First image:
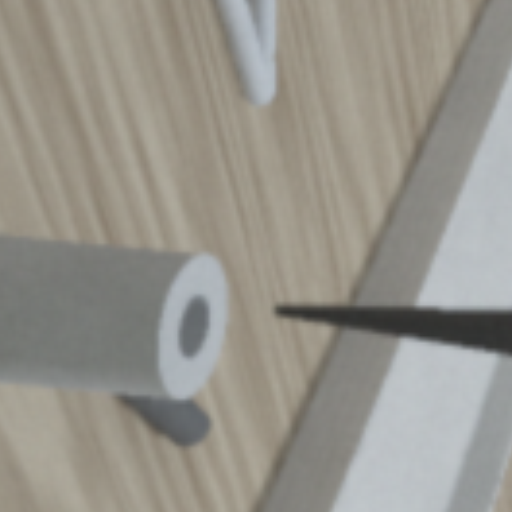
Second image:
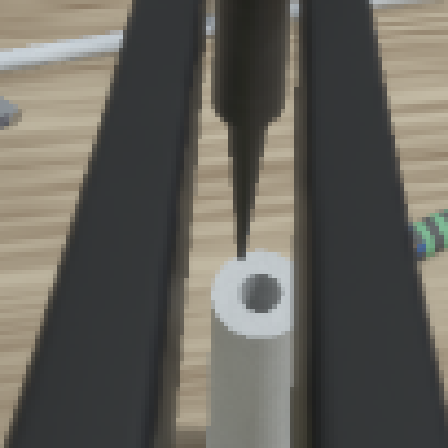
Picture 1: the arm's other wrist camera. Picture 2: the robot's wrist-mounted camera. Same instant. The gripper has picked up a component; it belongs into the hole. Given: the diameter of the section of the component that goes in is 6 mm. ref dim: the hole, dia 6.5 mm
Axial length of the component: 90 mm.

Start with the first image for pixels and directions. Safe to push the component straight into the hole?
Not yet. Move the component 0.002 m down in the image and 0.002 m away from the camera. Then slide it straight in.
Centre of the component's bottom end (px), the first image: [275, 310]
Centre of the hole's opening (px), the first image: [194, 326]
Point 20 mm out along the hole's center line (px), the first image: [400, 345]
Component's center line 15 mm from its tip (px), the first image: [430, 324]
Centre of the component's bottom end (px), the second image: [241, 257]
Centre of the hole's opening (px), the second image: [260, 293]
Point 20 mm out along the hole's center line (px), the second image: [265, 203]
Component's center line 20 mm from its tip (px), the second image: [245, 163]
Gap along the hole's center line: 0.008 m
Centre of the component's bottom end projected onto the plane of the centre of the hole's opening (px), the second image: [239, 292]
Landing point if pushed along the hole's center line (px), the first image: [189, 301]
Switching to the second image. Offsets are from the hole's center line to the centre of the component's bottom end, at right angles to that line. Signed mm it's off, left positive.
3 mm
